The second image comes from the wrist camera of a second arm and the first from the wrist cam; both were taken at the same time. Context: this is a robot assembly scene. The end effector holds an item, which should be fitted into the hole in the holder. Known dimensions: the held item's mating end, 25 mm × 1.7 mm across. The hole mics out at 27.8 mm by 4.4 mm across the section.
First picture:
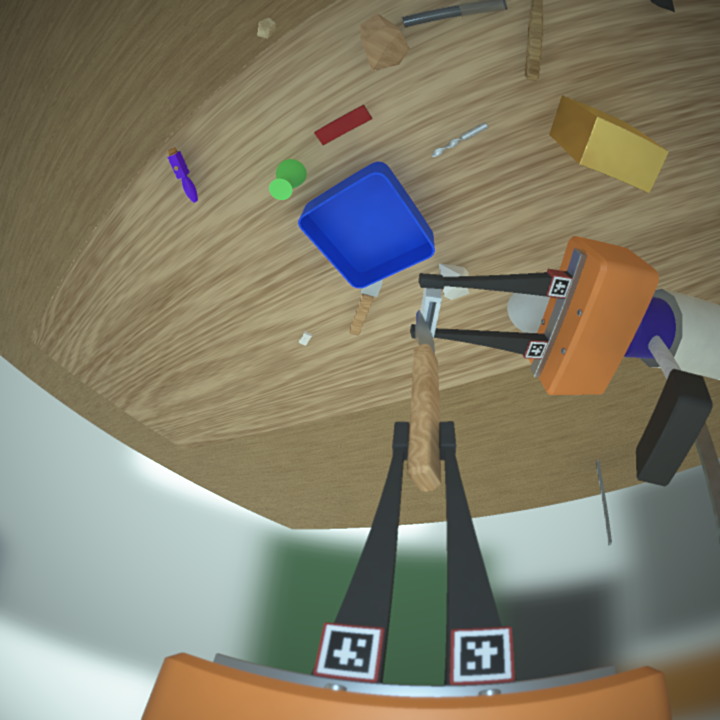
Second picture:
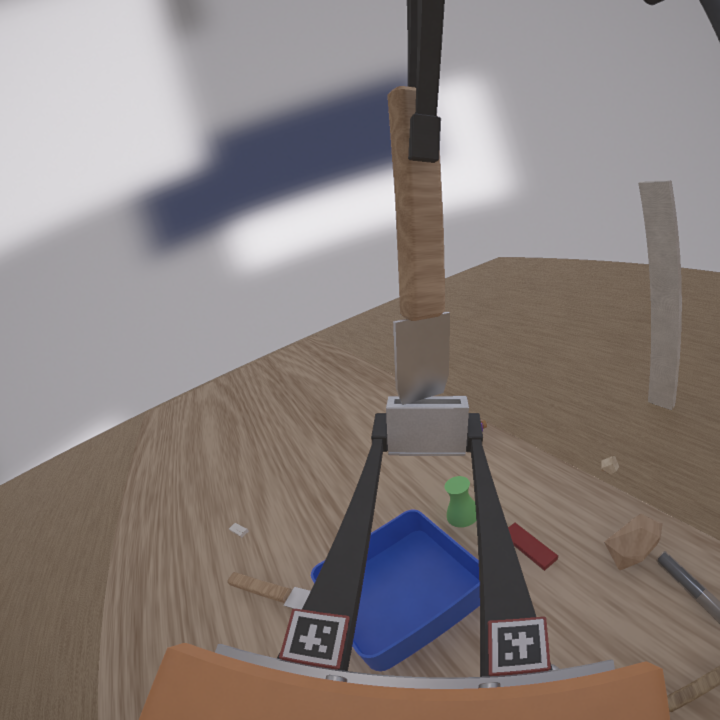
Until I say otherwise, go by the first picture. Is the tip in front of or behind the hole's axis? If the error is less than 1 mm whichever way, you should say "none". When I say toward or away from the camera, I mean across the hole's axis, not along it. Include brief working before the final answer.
The first picture: tip at x=425, y=322, hole at x=429, y=320
The second picture: tip at x=422, y=398, hole at x=427, y=401
Let g be the gap along the axis, d the offset away from the first picture's camera, and s the offset to the right in the first picture
s ≈ -2.6 mm
In the first picture it looks 1.3 mm out along the axis: 0.52 g + 0.85 d + 0.01 s = 1.3
In the second picture it looks 1.3 mm out along the axis: 0.88 g - 0.08 d - 0.46 s = 1.3
Solving: g = 0.2 mm, d = 1.4 mm
Final answer: Behind
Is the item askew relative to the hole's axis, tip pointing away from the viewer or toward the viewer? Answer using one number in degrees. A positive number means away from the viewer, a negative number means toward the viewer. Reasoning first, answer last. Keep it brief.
Tip at x=425, y=322
50 mm back along its center line: x=425, y=370
If it were straight, that would be at x=425, y=371
The difference has a component of 0.7 px toward the viewer
At about 1.44 px/mm, that's 0.7 / 1.44 = 0.5 mm
Its rear end leans asin(0.5 / 50) = 1° that way, so its tip points away from the viewer
Final answer: 1
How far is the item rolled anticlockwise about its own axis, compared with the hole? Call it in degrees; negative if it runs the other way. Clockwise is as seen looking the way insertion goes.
33
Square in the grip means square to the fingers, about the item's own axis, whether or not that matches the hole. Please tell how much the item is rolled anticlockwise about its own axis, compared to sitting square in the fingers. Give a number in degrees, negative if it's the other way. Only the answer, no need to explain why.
23
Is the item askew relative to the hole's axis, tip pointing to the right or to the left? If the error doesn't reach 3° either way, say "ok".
ok
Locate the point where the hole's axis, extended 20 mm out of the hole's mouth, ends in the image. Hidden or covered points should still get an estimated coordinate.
x=429, y=337
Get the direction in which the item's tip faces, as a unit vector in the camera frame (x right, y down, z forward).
[0.14, -0.60, 0.79]
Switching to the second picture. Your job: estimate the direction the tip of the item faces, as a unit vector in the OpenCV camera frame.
[0.06, 0.93, 0.37]
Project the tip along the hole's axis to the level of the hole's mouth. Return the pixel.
x=422, y=399
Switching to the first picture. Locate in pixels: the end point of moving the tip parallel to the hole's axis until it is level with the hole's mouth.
x=425, y=322
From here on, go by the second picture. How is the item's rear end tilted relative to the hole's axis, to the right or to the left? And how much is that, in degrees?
1° right
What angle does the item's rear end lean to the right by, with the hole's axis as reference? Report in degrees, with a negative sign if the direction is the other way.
1
